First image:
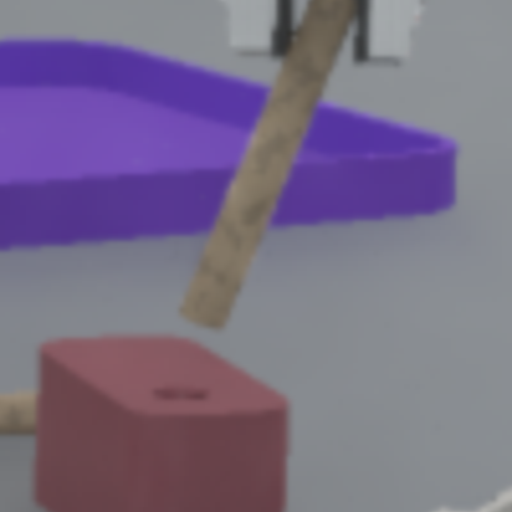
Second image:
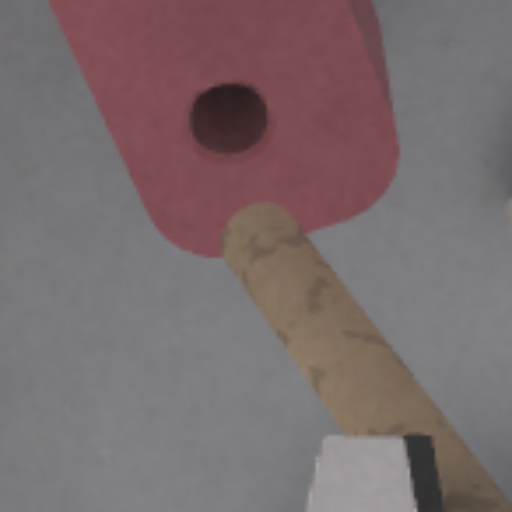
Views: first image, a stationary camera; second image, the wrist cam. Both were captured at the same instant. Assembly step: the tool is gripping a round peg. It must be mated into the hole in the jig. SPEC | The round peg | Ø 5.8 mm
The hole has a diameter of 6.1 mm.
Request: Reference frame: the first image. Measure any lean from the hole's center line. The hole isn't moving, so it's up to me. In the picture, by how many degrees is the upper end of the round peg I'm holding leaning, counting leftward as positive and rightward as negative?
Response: -19.1°
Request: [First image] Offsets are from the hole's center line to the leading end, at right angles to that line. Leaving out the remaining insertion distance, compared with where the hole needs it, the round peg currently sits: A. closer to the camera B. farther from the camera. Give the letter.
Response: A
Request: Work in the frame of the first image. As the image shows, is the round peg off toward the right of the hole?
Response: Yes
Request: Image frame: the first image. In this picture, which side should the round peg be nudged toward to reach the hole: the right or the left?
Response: It should be nudged toward the left.
